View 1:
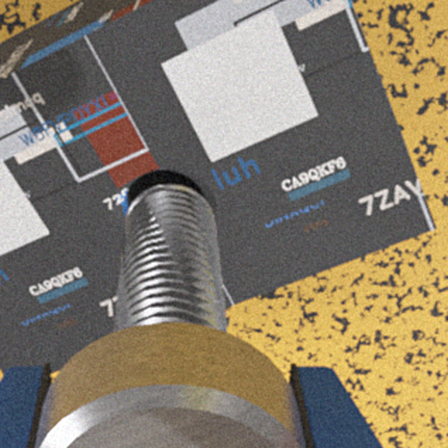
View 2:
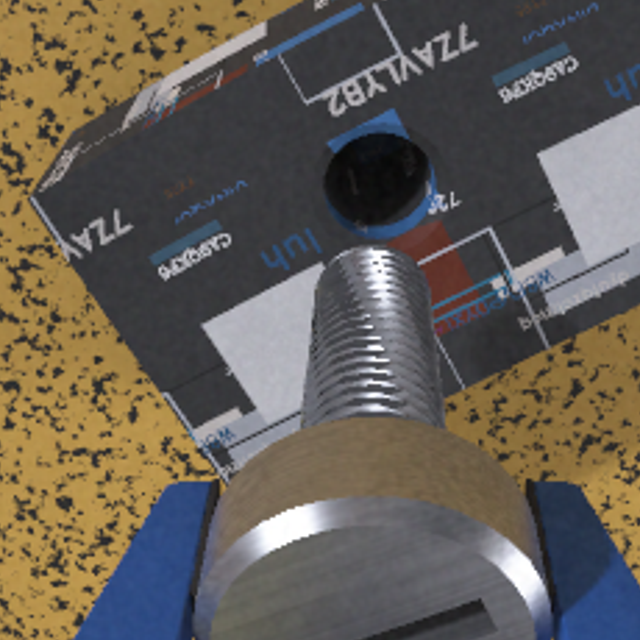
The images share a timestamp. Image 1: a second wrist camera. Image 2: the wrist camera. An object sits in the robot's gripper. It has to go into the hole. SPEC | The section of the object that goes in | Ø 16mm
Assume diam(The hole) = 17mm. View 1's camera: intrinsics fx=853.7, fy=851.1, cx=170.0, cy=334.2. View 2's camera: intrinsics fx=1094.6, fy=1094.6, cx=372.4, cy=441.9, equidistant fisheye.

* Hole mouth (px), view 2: (380, 190)
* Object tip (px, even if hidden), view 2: (372, 295)
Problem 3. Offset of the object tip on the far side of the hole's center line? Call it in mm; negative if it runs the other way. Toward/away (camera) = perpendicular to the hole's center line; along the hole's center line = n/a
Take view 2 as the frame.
7.5
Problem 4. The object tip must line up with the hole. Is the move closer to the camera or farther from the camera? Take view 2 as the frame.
Closer
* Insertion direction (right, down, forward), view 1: [0.08, -0.58, 0.81]
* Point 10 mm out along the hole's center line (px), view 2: (386, 211)
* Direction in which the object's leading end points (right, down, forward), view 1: [0.00, -0.55, 0.84]
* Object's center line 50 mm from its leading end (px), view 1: (170, 401)
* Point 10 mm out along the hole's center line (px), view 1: (160, 237)
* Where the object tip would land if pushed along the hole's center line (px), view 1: (178, 175)
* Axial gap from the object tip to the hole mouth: 20.1 mm
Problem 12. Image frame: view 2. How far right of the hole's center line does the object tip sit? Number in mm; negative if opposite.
-4.5
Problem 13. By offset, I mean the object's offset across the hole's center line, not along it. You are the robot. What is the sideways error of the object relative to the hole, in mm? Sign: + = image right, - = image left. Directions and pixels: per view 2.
-4.5 mm
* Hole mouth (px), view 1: (164, 213)
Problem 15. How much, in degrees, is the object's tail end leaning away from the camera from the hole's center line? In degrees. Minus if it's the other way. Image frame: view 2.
1.2
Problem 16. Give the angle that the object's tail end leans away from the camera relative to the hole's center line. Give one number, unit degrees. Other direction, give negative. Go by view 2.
1.2
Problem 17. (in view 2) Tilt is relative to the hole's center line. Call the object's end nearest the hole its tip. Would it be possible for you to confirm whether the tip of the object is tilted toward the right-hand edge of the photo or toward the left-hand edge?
It is tilted toward the right-hand edge.
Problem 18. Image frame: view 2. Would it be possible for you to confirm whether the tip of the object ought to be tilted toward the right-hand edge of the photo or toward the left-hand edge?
It ought to be tilted toward the left-hand edge.
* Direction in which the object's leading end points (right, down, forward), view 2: [0.00, -0.55, 0.84]
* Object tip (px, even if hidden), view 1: (170, 224)
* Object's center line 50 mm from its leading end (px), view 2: (372, 520)
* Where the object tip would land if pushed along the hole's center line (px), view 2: (362, 242)
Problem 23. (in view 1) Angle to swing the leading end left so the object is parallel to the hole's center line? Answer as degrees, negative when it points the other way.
-4.1
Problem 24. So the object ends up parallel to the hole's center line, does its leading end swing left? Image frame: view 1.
No
